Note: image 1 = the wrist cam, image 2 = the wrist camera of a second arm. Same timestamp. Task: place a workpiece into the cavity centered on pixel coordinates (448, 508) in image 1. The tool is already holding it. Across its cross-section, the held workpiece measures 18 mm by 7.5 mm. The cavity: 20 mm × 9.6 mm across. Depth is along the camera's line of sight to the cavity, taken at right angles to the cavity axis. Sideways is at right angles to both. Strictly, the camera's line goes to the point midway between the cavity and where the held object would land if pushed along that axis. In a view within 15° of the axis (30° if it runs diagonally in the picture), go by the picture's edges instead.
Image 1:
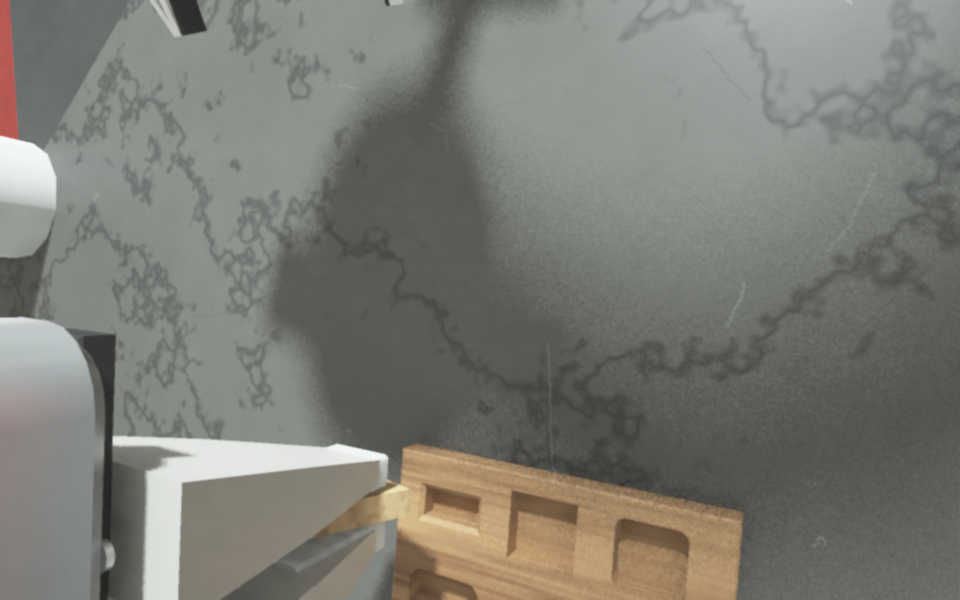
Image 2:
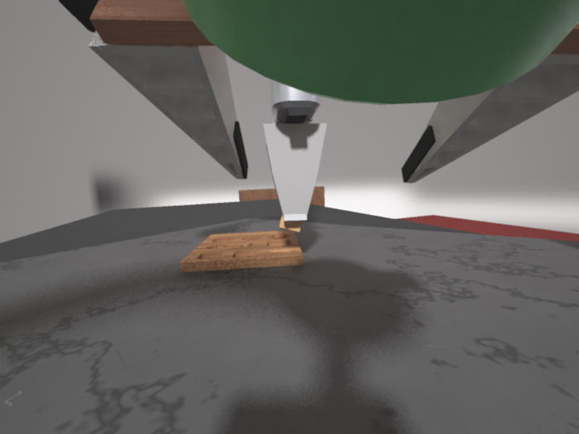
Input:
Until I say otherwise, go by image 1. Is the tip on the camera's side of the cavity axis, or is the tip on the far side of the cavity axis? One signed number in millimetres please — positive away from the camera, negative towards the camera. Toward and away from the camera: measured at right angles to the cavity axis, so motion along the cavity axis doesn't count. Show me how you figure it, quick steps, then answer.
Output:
Image 1: tip at [391, 493], cavity at [448, 508]
Image 2: tip at [288, 229], cavity at [280, 251]
Let g be the gap along the axis, d the offset away from image 1's camera, and s the offset downward in image 1
s ≈ -12.0 mm
In image 1 it looks 12.9 mm out along the axis: 0.55 g + 0.83 d + 0.04 s = 12.9
In image 2 it looks 18.6 mm out along the axis: 0.97 g + 0.14 d + 0.2 s = 18.6
Solving: g = 21.4 mm, d = 2.0 mm
Answer: 2.0
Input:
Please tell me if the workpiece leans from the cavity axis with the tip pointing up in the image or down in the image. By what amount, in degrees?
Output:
down, 11 degrees
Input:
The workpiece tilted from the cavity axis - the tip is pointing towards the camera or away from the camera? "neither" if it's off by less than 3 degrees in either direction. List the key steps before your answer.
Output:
If it were straight, the workpiece would be seen about 38° from end-on
It's seen about 52° from end-on
Its back end leans 52 - 38 = 14° away from the camera, so its tip points towards the camera
Answer: towards
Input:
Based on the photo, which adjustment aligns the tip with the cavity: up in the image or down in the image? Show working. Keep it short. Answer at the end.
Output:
Tip at [391, 493], cavity at [448, 508]
Gap along the axis ≈ 21.3 mm
Pushed straight in, it lands at [428, 476]
Its miss has a component of 38.0 px up in the image
Scale that way ≈ 3.15 px/mm
Offset = 38.0 / 3.15 = 12.1 mm
Answer: down
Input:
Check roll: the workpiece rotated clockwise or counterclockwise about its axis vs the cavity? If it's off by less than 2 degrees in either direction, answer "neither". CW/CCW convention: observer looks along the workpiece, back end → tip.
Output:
neither
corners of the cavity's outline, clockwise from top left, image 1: [423, 487], [477, 500], [475, 530], [421, 516]
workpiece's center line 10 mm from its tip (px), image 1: [364, 499]
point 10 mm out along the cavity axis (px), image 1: [433, 517]
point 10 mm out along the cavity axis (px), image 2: [279, 240]
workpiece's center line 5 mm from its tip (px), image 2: [290, 224]
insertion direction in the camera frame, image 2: [0.05, 0.99, 0.13]
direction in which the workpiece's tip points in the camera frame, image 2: [-0.25, 0.96, 0.14]
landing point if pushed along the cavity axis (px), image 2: [290, 253]
